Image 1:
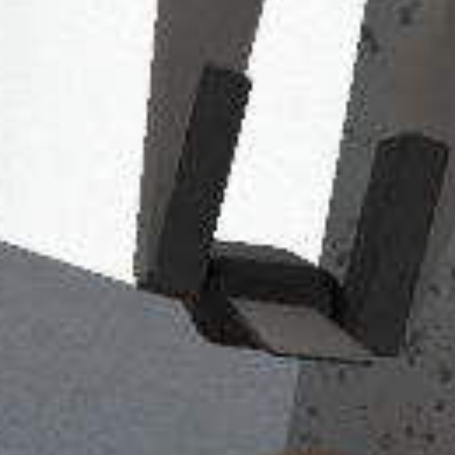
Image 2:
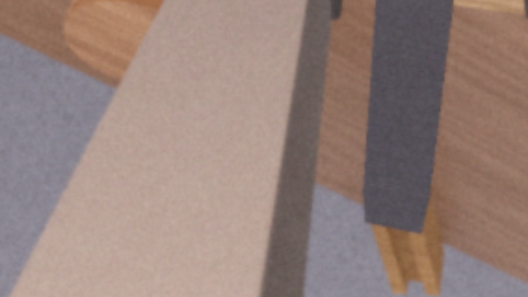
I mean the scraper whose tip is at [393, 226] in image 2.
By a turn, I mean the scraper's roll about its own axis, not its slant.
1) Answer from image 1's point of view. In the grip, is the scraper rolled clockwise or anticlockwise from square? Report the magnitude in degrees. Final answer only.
10° anticlockwise
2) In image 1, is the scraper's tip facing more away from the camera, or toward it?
Toward
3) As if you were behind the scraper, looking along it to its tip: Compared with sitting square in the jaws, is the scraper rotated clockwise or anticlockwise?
Clockwise
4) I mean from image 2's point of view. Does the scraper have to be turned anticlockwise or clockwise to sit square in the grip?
Anticlockwise
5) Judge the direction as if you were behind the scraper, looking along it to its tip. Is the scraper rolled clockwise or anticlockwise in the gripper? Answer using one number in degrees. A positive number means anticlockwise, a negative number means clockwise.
-10
